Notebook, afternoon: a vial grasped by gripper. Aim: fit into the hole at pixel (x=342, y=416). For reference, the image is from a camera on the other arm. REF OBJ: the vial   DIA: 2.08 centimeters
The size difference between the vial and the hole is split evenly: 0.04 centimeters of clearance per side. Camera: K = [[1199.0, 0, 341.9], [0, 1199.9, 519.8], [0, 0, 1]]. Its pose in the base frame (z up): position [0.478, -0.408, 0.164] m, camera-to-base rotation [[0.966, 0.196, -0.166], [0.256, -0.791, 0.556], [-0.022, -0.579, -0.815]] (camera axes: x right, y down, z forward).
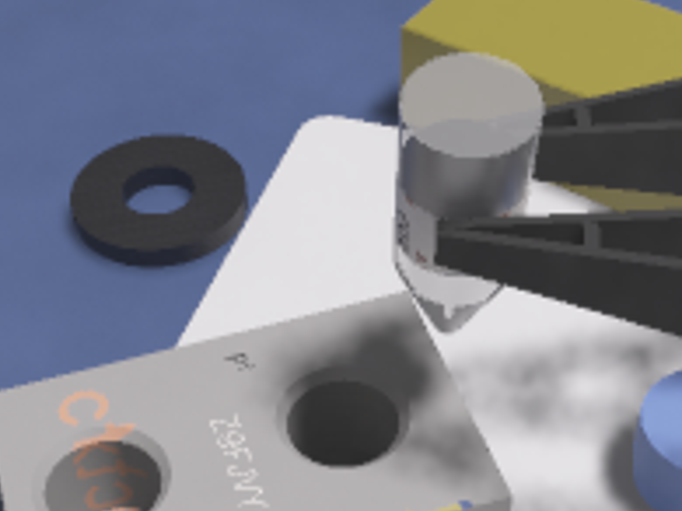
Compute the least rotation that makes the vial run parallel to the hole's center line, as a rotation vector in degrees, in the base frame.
[-8, -3, 0]
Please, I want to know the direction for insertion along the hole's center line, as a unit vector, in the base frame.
[0.00, 0.00, -1.00]
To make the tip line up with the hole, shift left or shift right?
left
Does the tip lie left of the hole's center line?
no
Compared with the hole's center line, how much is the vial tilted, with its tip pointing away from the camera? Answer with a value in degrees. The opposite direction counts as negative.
+8
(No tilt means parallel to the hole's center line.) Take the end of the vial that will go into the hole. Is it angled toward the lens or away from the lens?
Away from the lens
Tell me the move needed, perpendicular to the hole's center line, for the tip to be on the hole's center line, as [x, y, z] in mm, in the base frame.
[-16.5, -13.8, 0.0]
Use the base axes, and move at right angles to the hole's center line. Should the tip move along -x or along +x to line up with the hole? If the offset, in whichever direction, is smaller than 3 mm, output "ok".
-x
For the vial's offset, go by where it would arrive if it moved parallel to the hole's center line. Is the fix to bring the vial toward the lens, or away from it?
Toward the lens, 9.9 mm.
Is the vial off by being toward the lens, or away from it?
Away from the lens, 9.9 mm.
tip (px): [447, 322]
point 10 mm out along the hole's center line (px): [341, 380]
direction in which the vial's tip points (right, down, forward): [0.01, 0.46, 0.89]
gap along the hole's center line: 0.0151 m
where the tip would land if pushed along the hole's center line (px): [443, 378]
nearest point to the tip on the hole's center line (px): [340, 361]
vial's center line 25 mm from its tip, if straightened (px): [454, 215]
